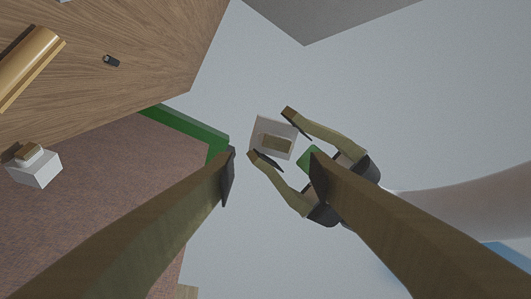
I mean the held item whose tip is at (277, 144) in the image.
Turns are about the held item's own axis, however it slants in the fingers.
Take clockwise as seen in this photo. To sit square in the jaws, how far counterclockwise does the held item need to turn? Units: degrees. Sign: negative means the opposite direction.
-24
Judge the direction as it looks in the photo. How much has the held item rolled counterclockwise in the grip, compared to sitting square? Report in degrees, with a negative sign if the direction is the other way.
24
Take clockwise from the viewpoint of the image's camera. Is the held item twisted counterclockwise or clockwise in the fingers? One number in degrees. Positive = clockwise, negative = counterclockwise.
-24
